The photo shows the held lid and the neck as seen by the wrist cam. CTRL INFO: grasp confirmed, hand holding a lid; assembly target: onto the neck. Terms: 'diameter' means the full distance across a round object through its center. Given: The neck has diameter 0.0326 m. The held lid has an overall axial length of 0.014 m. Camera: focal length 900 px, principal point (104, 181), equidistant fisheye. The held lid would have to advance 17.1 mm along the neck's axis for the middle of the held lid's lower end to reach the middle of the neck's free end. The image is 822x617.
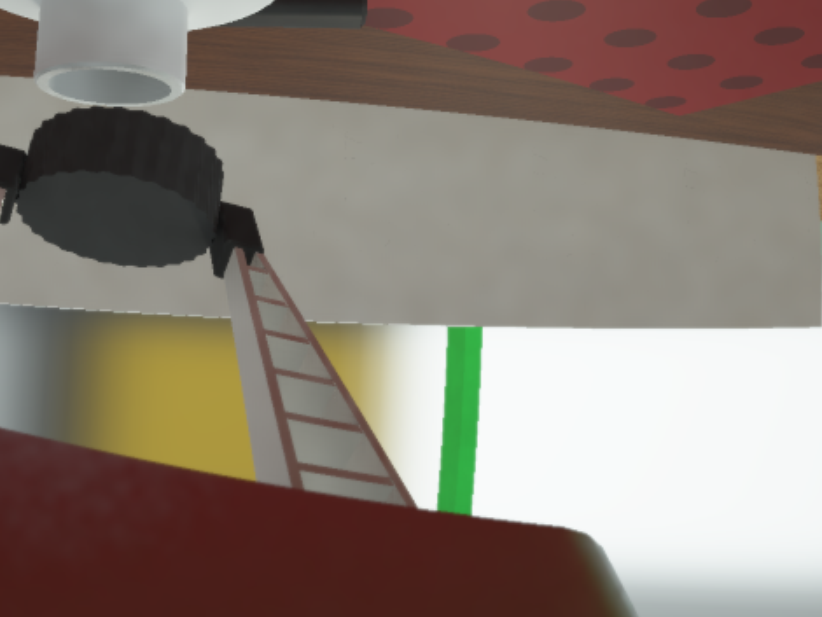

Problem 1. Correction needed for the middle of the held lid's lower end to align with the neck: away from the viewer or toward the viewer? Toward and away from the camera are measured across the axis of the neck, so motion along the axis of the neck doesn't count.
Away
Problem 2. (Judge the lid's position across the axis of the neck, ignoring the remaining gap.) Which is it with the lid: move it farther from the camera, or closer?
Move it farther from the camera, 5.2 mm.
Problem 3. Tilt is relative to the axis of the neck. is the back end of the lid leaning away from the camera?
no
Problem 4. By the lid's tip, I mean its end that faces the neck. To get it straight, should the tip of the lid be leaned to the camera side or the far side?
Lean it 19° to the camera side.
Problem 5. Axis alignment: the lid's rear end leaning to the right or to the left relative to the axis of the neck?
Left
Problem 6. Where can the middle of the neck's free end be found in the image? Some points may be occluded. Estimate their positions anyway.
(109, 87)
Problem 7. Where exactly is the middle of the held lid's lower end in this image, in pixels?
(126, 162)
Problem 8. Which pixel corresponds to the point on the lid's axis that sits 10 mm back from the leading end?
(118, 204)
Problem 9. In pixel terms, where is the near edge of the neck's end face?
(109, 66)
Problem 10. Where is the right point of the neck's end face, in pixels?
(181, 92)
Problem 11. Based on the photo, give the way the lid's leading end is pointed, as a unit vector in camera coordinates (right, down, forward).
[0.18, -0.86, 0.48]
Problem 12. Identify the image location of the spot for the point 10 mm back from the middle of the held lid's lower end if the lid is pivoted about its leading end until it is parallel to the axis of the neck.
(123, 210)
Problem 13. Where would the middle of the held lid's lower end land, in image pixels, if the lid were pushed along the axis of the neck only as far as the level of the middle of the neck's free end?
(131, 82)
